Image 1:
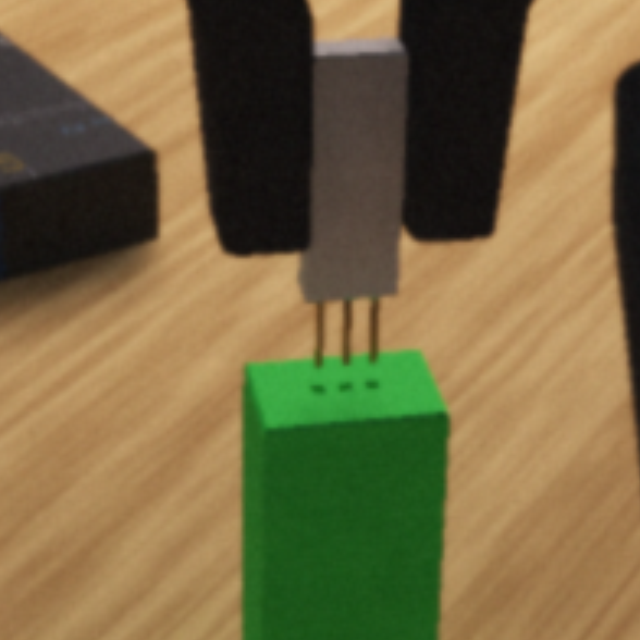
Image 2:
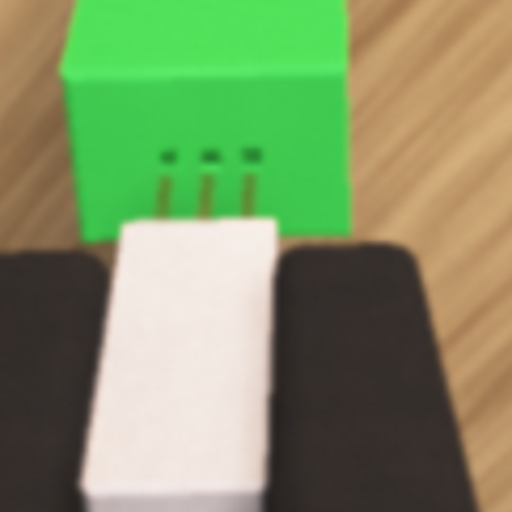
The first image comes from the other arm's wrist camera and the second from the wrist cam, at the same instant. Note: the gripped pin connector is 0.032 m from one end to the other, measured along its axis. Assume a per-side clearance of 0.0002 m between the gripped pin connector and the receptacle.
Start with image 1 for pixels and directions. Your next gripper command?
It's lined up and straight, so guide it straight in.
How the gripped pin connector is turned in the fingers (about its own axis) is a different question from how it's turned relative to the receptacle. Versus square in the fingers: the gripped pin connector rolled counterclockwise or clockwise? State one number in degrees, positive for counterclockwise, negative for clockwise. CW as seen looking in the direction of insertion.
0
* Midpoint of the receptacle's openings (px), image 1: (345, 386)
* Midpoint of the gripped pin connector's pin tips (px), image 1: (345, 363)
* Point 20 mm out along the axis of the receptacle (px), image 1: (350, 194)
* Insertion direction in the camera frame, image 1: [-0.05, 0.90, 0.44]
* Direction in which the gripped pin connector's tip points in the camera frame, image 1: [-0.05, 0.90, 0.44]
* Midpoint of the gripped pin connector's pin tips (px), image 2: (208, 179)
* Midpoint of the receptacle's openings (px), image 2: (210, 159)
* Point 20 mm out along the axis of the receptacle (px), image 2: (192, 344)
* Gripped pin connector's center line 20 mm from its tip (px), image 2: (190, 371)
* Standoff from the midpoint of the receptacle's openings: 2.5 mm
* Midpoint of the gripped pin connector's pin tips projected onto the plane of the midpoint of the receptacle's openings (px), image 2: (210, 159)
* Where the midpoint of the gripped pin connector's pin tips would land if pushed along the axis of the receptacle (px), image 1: (345, 386)
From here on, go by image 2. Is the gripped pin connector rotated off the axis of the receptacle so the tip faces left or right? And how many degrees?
0°
